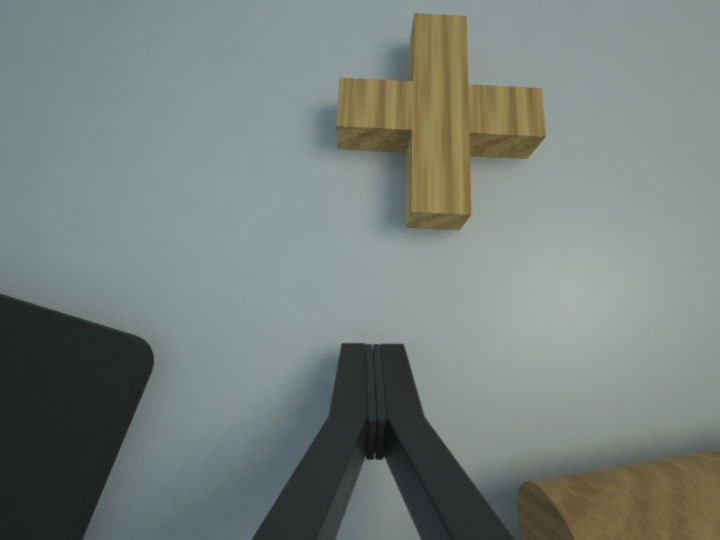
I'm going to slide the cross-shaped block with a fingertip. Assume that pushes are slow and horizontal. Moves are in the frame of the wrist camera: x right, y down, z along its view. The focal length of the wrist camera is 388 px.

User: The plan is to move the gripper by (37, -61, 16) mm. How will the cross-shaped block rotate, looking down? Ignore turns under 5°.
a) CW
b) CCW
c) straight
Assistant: b
